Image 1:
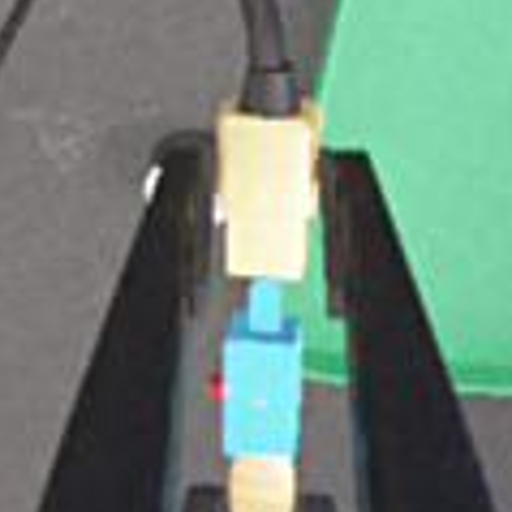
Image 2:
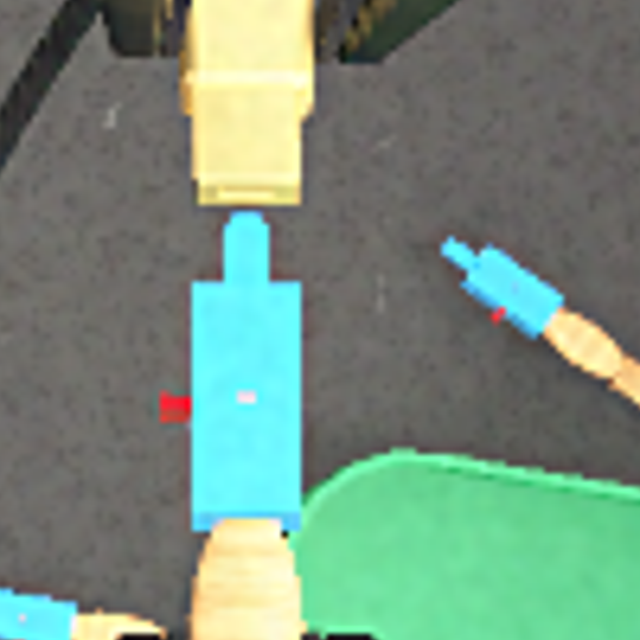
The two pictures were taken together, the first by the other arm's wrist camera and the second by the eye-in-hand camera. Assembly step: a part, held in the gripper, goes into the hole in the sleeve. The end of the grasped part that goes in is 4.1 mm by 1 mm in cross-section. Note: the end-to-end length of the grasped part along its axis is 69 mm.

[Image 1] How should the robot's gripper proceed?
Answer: It's lined up and straight, so push it straight in.
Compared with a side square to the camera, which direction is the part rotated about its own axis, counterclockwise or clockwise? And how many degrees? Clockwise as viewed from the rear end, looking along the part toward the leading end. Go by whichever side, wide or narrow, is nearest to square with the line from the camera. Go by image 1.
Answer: Hard to tell from this view: probably between 29.0° clockwise and 39.0° counterclockwise. I'd look again from closer, or from another side.
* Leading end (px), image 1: [265, 278]
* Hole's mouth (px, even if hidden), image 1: [266, 264]
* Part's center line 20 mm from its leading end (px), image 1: [263, 390]
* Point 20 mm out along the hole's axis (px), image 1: [263, 379]
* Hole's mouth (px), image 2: [246, 193]
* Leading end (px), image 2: [246, 215]
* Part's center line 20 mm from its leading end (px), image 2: [246, 416]
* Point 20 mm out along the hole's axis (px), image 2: [246, 393]
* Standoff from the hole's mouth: 2.2 mm
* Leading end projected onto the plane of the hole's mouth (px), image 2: [246, 193]
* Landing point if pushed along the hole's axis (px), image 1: [266, 264]
